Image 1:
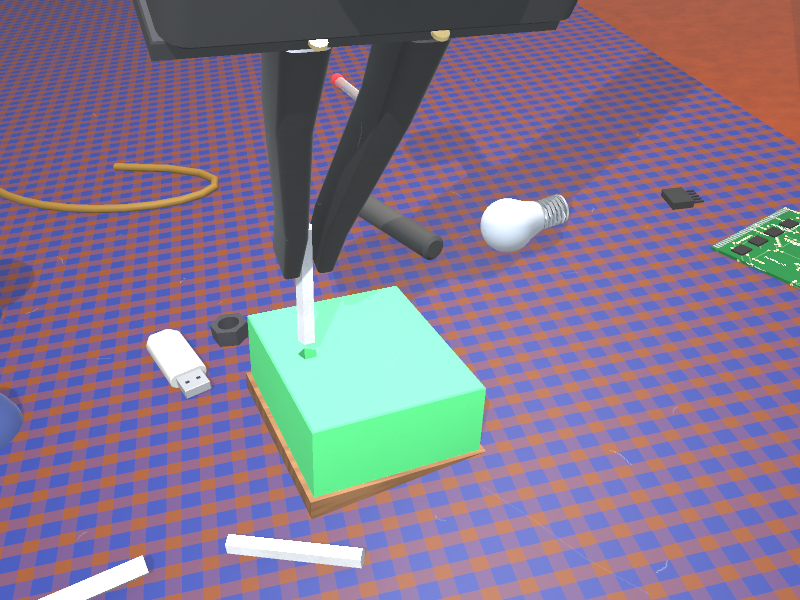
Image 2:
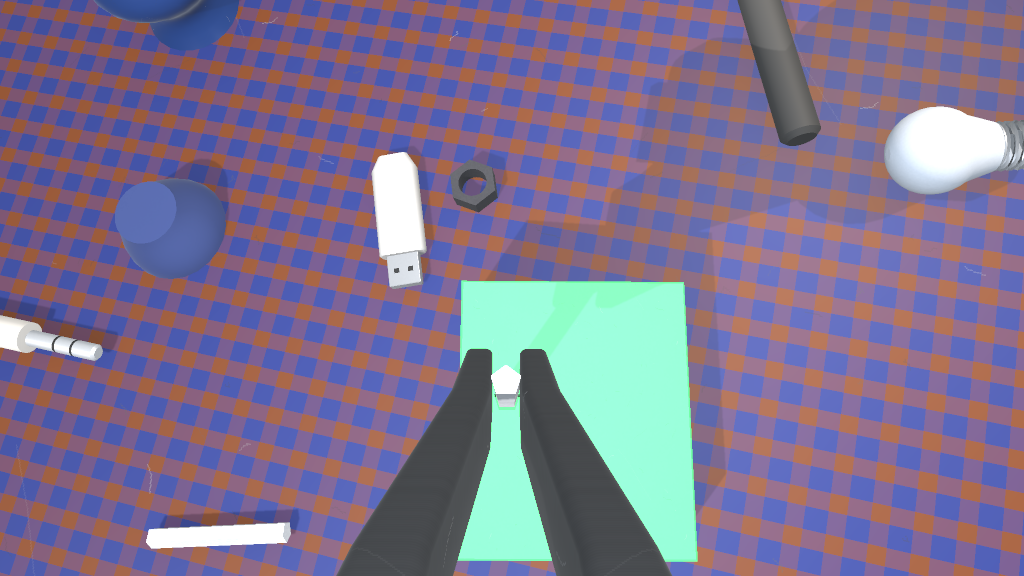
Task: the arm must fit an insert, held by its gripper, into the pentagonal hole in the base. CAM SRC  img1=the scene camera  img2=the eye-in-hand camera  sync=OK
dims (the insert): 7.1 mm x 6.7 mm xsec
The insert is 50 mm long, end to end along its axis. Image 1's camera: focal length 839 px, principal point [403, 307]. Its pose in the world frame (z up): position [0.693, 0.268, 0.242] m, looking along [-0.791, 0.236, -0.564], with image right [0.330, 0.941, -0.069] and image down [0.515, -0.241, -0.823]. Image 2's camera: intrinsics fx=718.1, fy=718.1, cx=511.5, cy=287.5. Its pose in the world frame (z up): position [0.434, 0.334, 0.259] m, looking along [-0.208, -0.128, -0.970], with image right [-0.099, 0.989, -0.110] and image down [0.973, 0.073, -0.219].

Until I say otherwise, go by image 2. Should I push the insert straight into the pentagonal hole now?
Yes. It's lined up and straight, so slide it straight in.
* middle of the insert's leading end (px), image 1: [307, 339]
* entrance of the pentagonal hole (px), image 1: [307, 353]
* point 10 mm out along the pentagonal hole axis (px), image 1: [307, 332]
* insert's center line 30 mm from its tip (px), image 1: [305, 274]
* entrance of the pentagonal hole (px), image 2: [506, 398]
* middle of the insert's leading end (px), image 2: [506, 396]
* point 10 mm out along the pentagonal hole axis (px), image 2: [506, 396]
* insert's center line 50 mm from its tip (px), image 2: [505, 380]
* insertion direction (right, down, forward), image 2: [-0.01, 0.22, 0.98]
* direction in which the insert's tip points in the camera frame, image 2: [0.00, 0.22, 0.98]
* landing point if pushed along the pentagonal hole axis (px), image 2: [506, 398]
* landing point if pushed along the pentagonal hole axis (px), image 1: [307, 353]
